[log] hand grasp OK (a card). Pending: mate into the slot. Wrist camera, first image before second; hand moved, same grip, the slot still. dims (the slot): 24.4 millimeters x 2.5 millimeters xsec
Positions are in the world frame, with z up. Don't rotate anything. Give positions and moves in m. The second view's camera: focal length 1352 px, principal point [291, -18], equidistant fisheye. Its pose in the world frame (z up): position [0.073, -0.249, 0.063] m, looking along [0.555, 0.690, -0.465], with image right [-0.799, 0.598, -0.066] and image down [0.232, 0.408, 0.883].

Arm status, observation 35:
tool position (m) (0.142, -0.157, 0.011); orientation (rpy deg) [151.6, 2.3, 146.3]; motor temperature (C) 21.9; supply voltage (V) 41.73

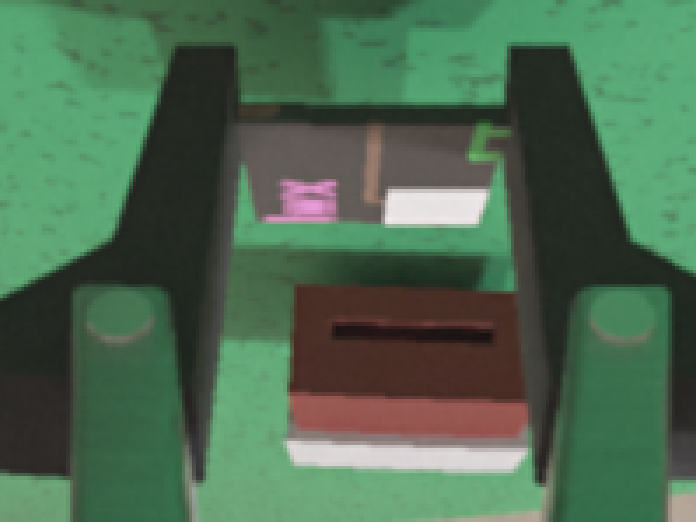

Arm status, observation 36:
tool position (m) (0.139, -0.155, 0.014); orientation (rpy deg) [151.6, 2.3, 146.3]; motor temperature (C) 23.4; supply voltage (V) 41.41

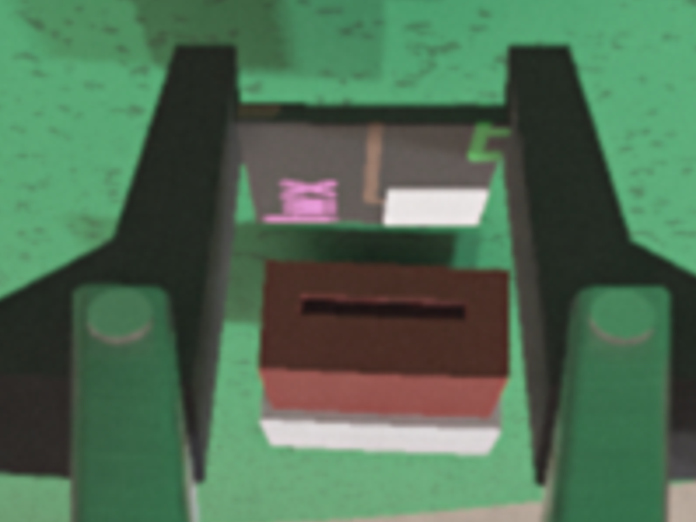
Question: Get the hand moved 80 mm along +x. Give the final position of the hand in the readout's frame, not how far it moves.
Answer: (0.219, -0.155, 0.014)

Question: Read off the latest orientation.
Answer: [151.6, 2.3, 146.3]
